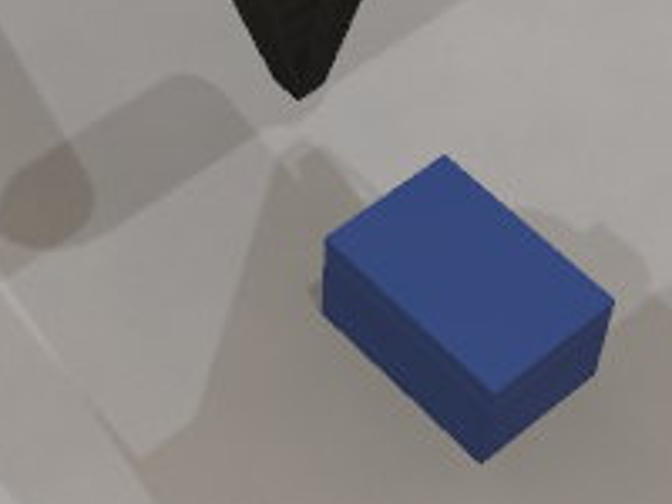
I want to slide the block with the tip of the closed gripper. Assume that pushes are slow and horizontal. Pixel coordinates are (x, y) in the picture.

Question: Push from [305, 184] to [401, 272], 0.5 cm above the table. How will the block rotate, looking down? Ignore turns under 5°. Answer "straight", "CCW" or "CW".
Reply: straight
